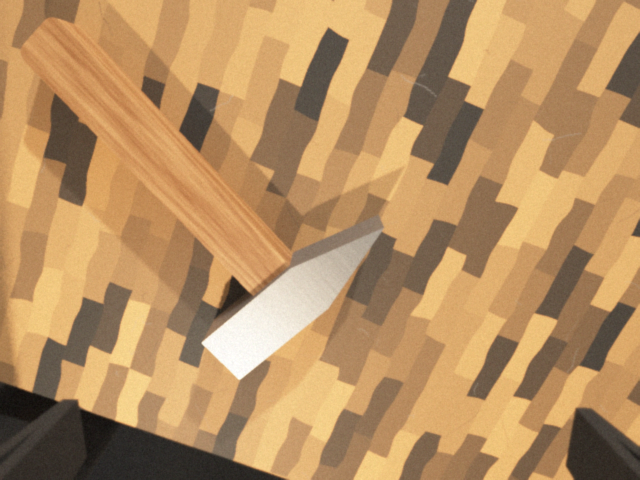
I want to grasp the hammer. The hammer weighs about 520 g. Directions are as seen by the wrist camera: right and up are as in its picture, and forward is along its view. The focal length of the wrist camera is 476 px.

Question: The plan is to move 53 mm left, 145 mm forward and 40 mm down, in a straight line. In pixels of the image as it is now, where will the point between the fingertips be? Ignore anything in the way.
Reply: (217, 395)

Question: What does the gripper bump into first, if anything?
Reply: Nothing
